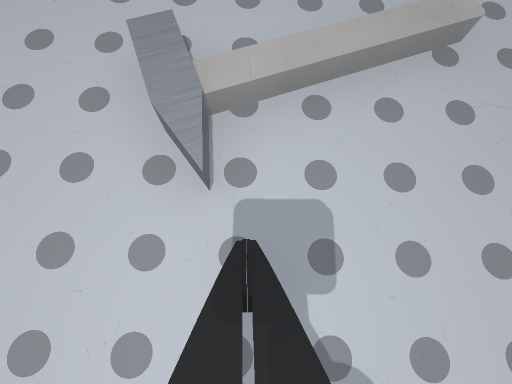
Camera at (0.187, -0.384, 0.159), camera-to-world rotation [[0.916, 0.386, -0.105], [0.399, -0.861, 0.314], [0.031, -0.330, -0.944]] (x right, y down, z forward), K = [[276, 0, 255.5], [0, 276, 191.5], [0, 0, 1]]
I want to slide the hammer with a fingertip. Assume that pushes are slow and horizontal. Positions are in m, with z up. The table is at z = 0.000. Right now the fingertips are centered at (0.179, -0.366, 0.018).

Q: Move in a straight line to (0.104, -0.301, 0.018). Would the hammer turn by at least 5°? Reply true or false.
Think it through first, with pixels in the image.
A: The push goes from (246, 247) to (177, 97).
In the image, it goes mostly up.
The center of mass is at (194, 82). Projected to the push's height, it's at (192, 78).
The push's line passes left of the center of mass.
Pushing up, left of the center of mass, turns it clockwise.
Answer: true

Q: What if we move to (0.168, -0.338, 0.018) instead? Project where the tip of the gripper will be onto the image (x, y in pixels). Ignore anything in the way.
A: (250, 191)
